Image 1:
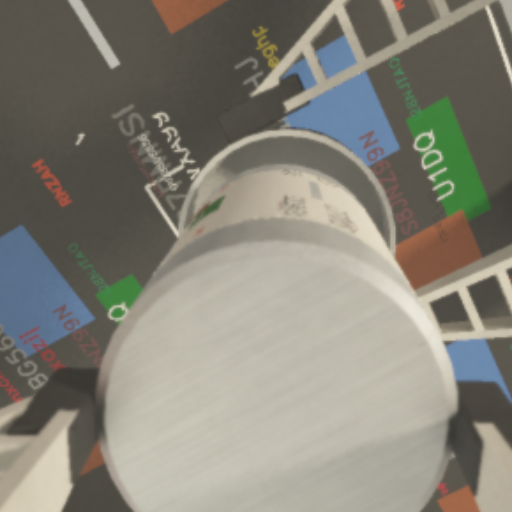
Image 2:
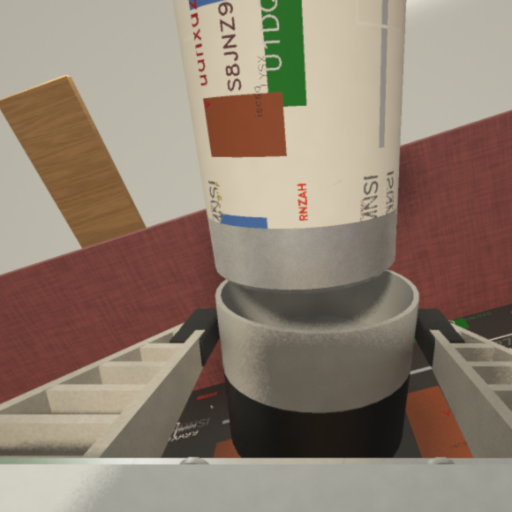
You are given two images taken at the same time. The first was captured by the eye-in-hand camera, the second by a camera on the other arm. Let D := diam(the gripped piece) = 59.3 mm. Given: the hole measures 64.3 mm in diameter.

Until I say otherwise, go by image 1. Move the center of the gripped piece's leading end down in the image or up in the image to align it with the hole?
up

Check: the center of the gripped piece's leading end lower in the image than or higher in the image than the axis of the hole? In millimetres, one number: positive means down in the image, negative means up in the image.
4.9

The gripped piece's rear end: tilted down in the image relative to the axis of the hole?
yes

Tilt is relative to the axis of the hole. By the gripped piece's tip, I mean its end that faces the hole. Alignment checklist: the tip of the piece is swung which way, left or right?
left

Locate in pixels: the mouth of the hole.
(286, 244)

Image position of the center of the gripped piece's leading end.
(282, 264)

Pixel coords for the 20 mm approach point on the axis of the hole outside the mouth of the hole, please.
(284, 254)

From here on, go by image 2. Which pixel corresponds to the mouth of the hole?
(317, 288)

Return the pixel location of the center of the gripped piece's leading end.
(305, 262)

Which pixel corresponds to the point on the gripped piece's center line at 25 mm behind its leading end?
(301, 185)

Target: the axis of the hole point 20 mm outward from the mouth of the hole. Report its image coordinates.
(317, 229)

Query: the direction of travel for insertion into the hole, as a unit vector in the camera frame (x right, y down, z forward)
[0.00, 0.90, 0.44]

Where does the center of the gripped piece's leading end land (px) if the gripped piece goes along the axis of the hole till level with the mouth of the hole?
(306, 284)

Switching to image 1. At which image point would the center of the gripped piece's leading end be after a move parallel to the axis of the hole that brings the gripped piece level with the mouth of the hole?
(283, 260)

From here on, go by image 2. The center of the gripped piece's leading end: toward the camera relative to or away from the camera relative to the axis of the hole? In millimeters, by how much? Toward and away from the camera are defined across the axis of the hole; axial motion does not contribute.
away, 3.2 mm

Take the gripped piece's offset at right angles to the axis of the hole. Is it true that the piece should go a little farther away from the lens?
No
